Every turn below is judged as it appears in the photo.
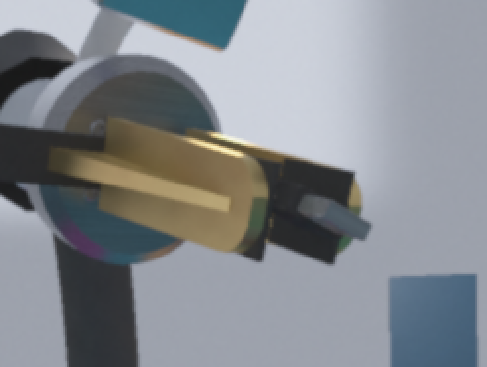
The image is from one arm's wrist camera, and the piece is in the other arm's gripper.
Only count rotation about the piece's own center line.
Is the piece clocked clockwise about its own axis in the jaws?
Yes
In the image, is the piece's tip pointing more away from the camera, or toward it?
Toward
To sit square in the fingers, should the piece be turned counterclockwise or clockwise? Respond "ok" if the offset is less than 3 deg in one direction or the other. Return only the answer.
Counterclockwise
